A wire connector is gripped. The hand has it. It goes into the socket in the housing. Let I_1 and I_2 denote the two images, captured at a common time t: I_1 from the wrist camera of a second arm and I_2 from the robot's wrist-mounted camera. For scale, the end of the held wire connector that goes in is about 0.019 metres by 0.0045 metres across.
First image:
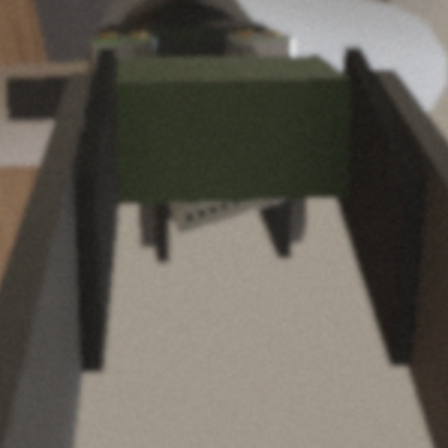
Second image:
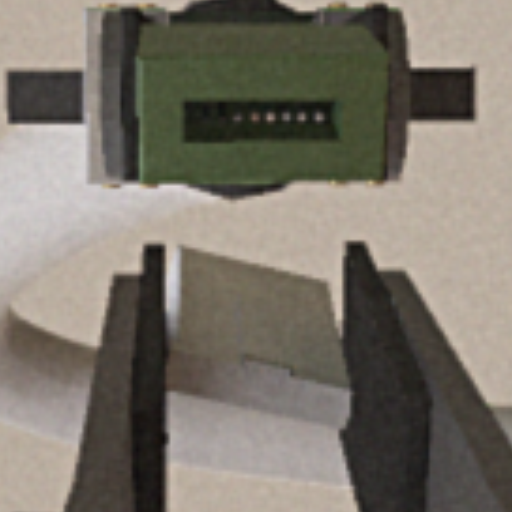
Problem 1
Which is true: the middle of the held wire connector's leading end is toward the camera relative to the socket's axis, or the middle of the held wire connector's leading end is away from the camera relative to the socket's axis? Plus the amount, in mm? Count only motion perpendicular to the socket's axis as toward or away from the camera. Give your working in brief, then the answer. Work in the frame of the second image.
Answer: Leading end at (248, 277), socket at (263, 121)
Gap along the axis ≈ 7.9 mm
Pushed straight in, it lands at (244, 256)
Its miss has a component of 128.6 px away from the camera
Scale that way ≈ 7.65 px/mm
Offset = 128.6 / 7.65 = 16.8 mm
Final answer: 16.8 mm away

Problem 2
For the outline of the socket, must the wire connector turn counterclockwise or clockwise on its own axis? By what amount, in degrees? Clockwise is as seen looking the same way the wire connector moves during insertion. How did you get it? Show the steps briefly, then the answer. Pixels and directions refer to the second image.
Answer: Across its leading end, its midline runs from (172, 259) to (321, 295)
Matched to the socket, that would run from (169, 278) to (325, 276)
So it's rolled about 16° clockwise
Final answer: 16 degrees counterclockwise

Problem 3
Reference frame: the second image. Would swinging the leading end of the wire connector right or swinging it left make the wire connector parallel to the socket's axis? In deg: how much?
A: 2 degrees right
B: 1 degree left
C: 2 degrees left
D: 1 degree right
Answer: C

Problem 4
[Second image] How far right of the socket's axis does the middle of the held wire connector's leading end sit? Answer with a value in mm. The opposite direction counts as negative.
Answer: -5.7

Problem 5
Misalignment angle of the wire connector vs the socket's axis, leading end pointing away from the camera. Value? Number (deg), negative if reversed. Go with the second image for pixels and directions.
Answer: -10

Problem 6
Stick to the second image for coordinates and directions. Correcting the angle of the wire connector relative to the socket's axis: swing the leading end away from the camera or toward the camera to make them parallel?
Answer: Away

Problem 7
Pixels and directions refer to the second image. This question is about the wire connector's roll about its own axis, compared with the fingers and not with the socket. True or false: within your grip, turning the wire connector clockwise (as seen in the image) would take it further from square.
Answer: True

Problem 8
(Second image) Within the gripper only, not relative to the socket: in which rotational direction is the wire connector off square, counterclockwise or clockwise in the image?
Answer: Clockwise
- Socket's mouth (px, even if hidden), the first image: (219, 108)
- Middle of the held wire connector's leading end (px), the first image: (230, 204)
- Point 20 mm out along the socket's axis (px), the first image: (210, 87)
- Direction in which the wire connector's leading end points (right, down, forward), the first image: [0.08, -0.04, -1.00]
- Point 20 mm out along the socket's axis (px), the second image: (275, 162)
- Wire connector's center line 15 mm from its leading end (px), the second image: (254, 344)
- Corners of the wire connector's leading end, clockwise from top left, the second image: (177, 243), (327, 280), (316, 310), (167, 274)
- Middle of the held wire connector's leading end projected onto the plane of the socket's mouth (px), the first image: (234, 218)
